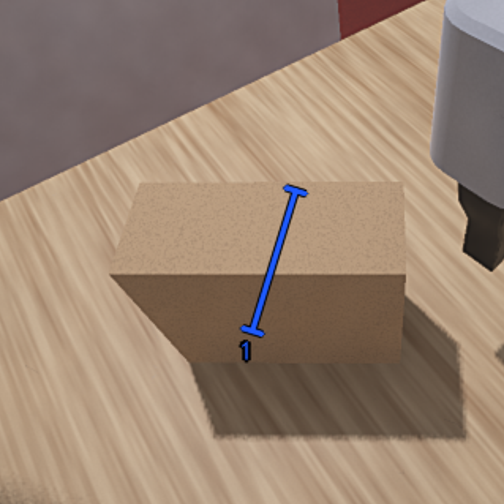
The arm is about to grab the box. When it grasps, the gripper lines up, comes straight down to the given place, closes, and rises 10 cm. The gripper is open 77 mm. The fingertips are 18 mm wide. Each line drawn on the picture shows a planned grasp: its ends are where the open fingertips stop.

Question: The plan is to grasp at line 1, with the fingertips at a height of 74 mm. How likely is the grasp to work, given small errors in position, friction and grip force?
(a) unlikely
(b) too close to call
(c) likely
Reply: c
